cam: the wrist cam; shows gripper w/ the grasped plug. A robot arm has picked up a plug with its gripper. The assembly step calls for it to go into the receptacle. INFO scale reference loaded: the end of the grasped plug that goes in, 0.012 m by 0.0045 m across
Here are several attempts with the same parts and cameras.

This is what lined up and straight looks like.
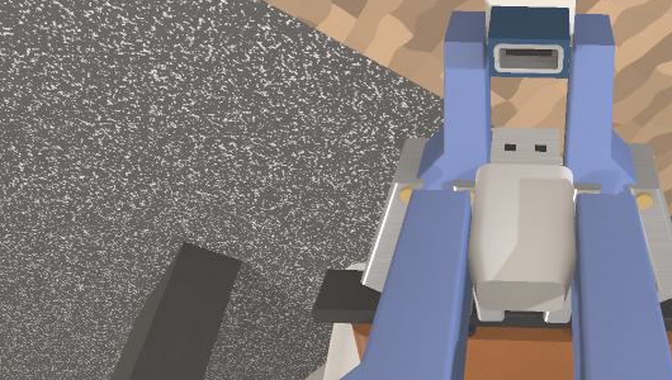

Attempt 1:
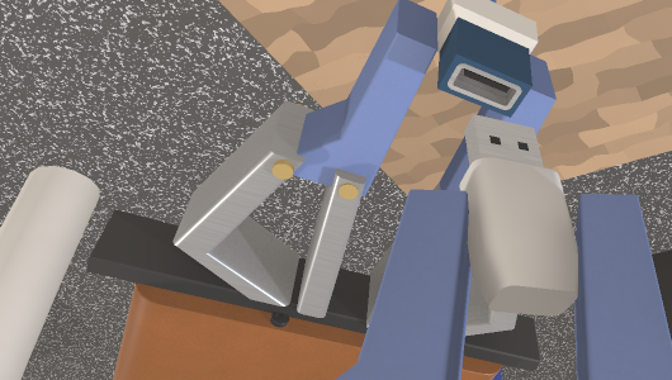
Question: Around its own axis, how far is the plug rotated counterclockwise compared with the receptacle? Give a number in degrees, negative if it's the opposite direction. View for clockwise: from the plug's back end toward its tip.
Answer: 4

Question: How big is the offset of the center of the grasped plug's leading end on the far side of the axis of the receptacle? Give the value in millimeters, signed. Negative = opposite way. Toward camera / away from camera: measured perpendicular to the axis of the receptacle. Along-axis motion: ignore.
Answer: -5

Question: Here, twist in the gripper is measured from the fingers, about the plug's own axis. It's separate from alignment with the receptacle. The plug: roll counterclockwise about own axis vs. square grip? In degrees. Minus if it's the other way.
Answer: -25

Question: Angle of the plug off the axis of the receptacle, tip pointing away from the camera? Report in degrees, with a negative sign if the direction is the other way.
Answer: -4

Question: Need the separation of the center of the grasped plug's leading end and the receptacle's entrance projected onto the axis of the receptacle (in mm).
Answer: 18 mm

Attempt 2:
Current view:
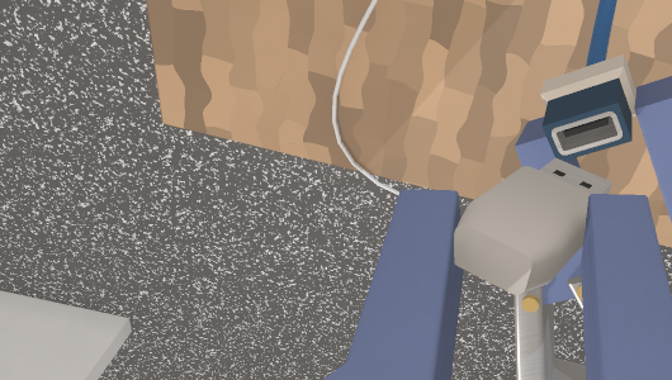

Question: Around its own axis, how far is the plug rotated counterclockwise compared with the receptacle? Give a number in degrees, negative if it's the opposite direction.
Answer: -35

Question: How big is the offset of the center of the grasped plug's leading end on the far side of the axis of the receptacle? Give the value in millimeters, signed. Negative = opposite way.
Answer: 0

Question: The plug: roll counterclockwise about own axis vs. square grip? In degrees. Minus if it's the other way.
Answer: -14

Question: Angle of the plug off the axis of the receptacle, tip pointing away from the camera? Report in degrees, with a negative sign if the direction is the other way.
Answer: 9

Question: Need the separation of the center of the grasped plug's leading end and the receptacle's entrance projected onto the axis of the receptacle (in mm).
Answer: 19 mm

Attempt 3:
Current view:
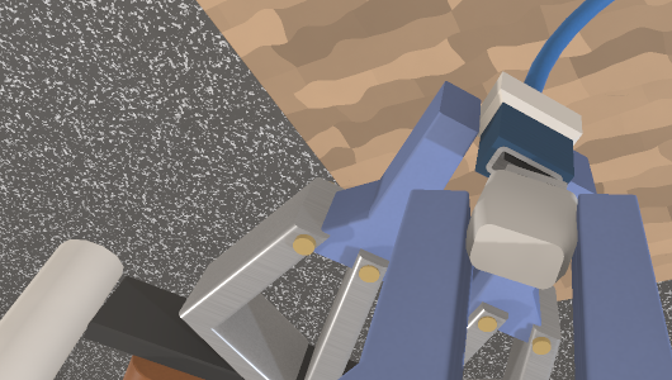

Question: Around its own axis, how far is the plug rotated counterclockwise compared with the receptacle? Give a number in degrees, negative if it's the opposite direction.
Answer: 15

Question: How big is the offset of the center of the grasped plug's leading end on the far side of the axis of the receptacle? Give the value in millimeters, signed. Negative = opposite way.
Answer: 1

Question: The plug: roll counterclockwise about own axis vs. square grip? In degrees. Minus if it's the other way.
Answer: -16

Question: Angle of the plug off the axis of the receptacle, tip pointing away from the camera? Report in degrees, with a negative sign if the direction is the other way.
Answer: 19

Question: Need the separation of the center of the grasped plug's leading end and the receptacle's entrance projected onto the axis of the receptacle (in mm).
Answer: 2 mm

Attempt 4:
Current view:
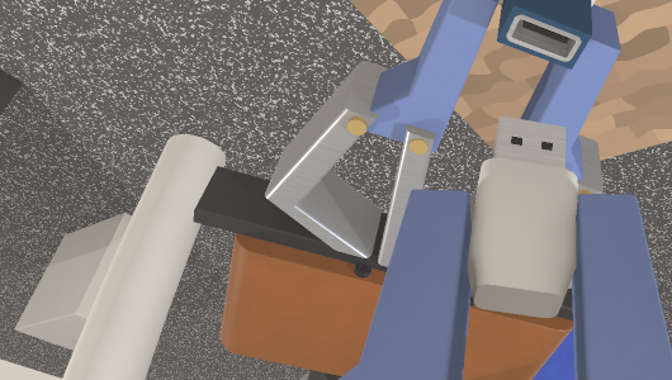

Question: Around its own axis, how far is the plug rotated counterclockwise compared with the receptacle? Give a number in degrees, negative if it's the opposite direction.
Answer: 12

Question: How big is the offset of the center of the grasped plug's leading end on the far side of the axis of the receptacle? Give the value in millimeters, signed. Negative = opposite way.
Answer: 1

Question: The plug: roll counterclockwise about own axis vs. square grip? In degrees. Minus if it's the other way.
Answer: -10

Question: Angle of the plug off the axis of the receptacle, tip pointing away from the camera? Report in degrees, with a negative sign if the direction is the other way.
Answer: 0

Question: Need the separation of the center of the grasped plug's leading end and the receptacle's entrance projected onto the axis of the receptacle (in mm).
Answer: 24 mm

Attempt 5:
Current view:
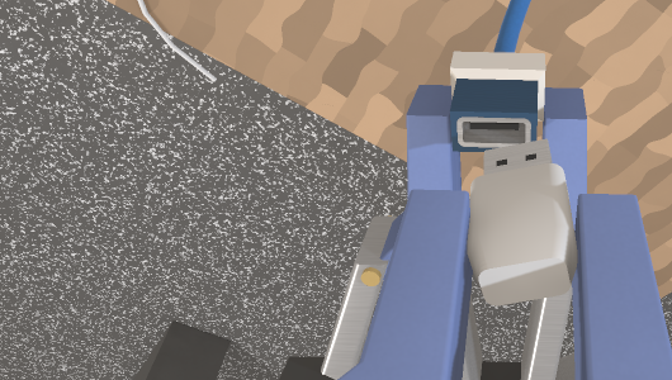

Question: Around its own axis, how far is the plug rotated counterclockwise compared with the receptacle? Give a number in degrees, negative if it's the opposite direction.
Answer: 12

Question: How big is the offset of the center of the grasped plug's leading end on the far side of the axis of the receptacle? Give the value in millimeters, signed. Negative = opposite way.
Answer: -1

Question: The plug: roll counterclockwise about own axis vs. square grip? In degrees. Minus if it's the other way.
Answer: 12

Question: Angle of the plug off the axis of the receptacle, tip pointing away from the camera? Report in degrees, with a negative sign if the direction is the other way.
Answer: 4

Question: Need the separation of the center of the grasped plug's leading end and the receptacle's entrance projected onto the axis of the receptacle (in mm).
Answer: 8 mm

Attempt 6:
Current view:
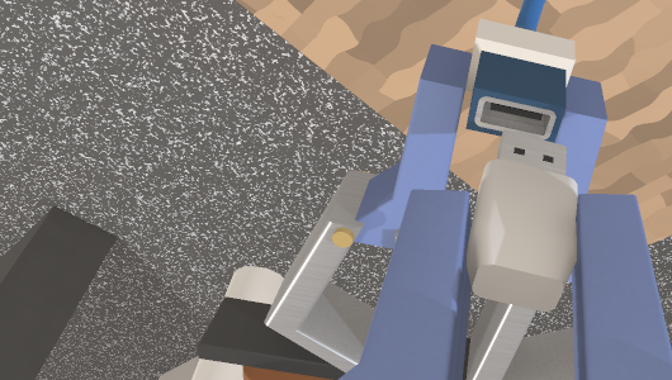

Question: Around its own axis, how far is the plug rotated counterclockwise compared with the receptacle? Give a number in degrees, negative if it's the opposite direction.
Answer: -2

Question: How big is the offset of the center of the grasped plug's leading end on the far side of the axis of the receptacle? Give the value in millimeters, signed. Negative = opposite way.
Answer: 4

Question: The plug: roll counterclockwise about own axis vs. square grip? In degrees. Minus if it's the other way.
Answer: -14

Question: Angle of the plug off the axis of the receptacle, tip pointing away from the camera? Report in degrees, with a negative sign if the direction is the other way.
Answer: 3

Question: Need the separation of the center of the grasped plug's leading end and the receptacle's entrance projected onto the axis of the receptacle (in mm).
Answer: 3 mm

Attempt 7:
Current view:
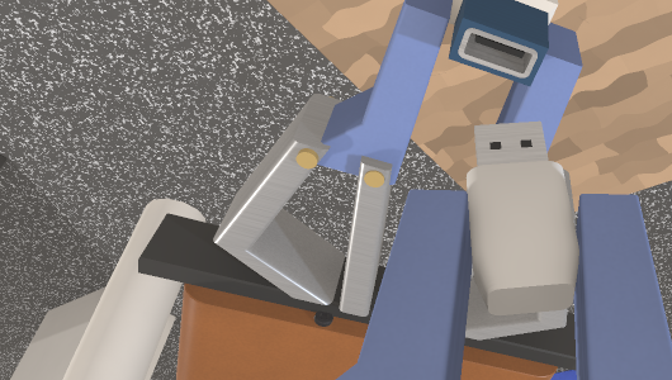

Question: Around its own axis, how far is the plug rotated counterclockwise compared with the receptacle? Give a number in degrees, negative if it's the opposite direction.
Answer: 21

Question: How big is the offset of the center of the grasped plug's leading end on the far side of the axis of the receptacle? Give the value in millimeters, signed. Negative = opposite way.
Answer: 6

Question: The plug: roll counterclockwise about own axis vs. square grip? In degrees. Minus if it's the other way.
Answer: 0

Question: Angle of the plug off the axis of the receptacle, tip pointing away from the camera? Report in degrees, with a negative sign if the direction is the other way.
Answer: -3

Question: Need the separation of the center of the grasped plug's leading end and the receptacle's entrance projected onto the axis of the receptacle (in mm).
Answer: 15 mm
